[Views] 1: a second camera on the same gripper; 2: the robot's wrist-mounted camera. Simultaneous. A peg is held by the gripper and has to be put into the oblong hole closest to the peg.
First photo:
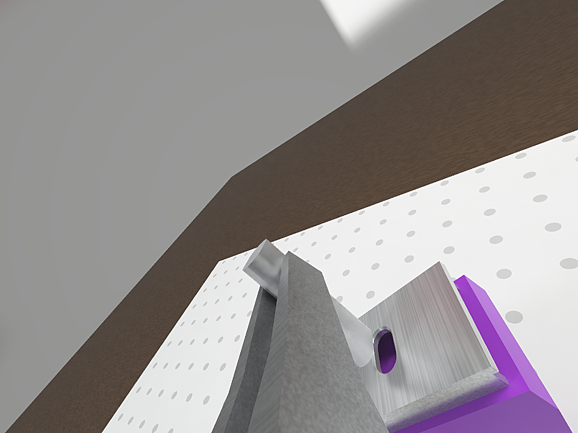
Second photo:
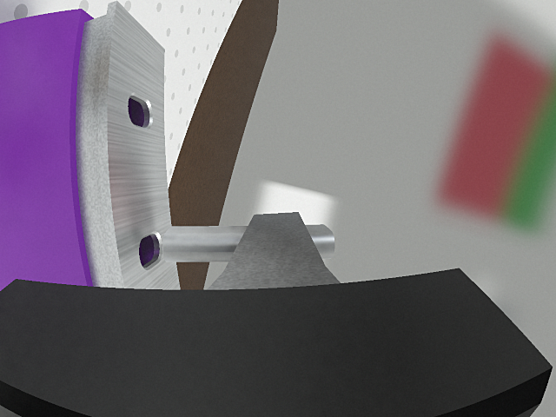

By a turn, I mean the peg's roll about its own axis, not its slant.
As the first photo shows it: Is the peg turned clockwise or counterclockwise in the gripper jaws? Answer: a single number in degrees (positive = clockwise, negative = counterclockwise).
6

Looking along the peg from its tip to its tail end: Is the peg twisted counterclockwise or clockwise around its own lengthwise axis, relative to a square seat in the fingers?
counterclockwise

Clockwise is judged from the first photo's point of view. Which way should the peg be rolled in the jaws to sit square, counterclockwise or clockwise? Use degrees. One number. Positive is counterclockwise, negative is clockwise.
6

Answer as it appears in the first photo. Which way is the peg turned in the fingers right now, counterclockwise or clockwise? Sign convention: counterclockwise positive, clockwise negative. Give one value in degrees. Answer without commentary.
-6
